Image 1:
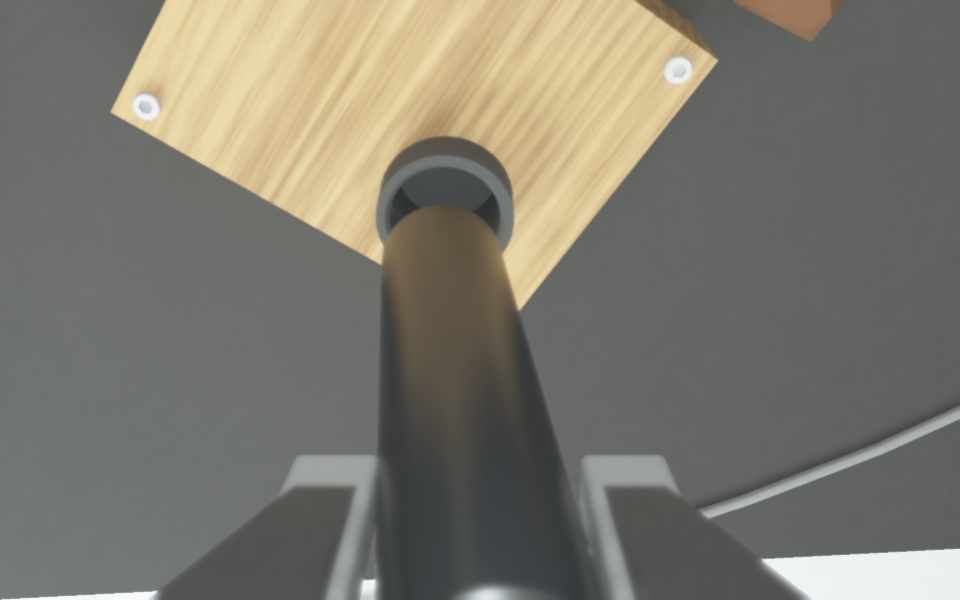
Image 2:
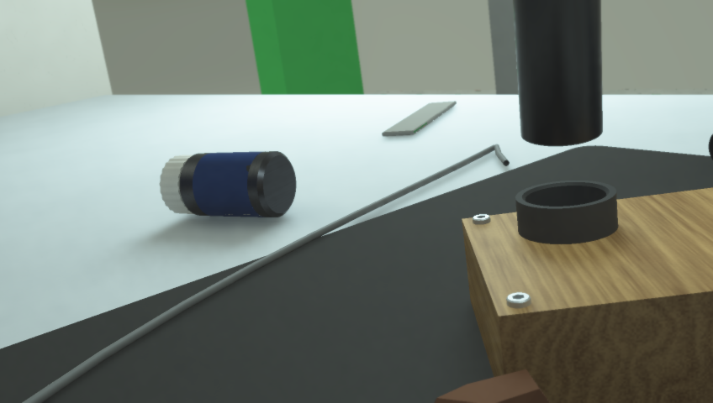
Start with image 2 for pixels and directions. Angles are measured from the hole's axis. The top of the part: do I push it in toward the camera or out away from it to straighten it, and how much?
Out away from the camera, 8 degrees
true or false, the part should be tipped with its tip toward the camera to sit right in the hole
true
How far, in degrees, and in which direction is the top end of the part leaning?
2° to the right
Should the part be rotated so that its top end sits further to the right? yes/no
no
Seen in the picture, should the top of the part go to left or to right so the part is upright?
left
